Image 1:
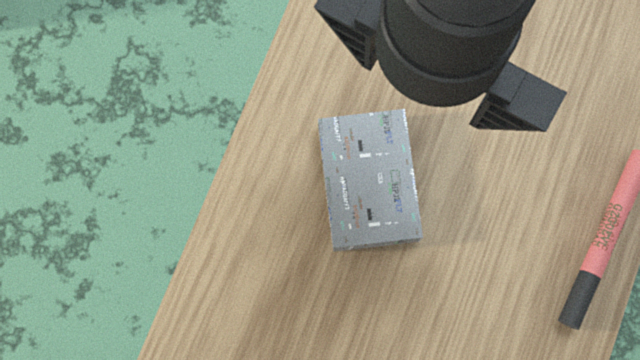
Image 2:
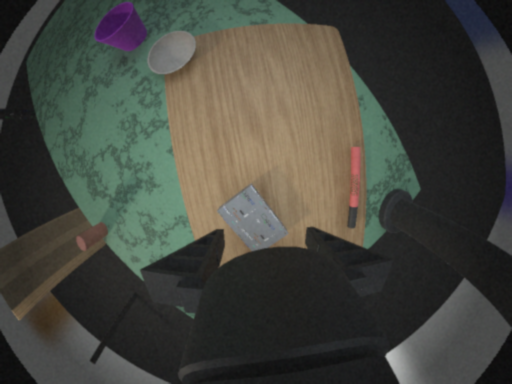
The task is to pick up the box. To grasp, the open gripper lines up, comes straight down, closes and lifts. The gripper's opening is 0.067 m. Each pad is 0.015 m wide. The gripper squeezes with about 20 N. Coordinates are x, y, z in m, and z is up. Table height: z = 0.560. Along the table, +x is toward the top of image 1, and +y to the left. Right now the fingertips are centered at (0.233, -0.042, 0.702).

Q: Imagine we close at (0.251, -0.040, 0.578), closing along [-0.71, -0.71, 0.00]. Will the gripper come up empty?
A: Yes
